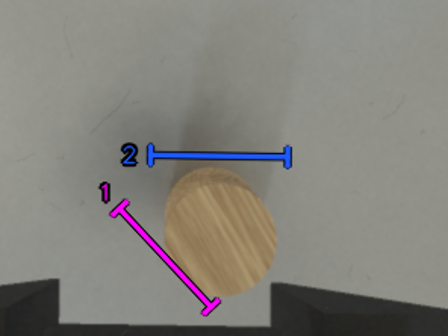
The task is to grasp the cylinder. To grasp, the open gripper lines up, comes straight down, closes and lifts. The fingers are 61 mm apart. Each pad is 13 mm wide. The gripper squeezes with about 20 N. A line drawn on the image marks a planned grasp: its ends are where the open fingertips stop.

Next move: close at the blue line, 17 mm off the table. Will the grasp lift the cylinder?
No
